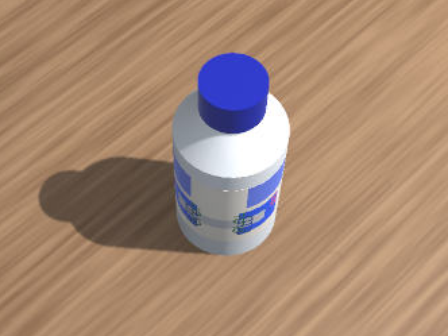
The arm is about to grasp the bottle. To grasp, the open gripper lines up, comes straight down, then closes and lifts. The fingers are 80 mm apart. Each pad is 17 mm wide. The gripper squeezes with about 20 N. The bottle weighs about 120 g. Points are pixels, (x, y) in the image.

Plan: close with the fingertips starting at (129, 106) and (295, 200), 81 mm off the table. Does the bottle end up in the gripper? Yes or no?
No
